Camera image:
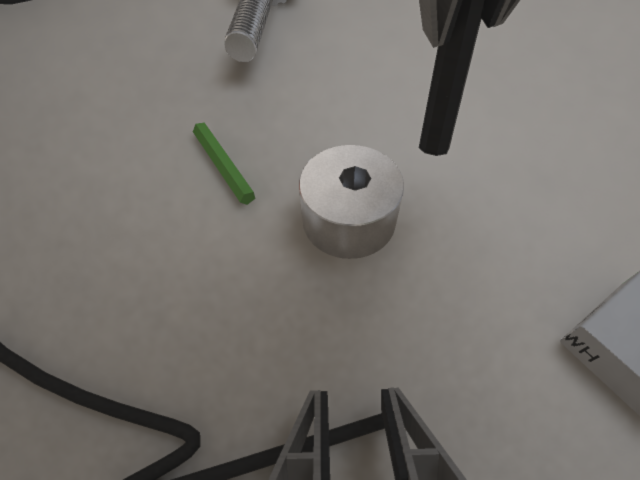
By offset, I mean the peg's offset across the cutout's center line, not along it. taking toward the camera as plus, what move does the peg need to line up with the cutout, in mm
+11.6 mm
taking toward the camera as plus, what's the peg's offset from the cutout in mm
-11.6 mm
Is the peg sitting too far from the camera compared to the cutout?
Yes
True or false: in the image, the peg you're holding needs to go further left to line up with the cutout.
True
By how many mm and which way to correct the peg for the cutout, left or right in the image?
30.8 mm left
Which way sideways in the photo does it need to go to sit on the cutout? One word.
left
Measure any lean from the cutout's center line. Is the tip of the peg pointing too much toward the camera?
Yes
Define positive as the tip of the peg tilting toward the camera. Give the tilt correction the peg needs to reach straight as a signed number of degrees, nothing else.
-16
